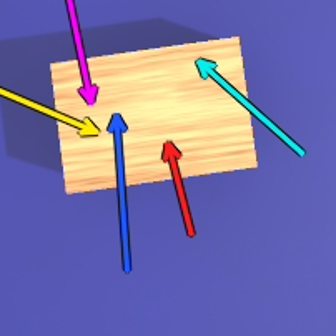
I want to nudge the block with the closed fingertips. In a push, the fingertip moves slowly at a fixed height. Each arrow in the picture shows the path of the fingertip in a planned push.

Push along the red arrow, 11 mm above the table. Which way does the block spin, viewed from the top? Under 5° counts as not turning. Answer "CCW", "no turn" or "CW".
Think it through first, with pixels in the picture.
The push goes from (191, 233) to (168, 144).
In the picture, it goes mostly up.
The center of mass is at (159, 113).
The push's line passes through the center of mass.
Pushing up, through the center of mass, slides it with almost no turn.
Answer: no turn
